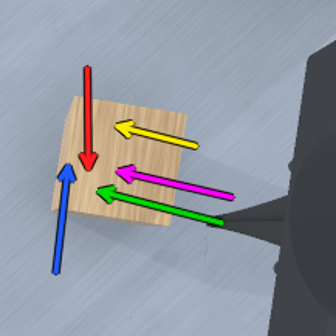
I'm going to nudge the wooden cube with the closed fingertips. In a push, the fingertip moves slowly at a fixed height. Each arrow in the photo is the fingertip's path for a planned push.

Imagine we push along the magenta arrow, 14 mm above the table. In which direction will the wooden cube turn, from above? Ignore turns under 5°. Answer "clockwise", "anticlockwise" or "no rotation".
no rotation
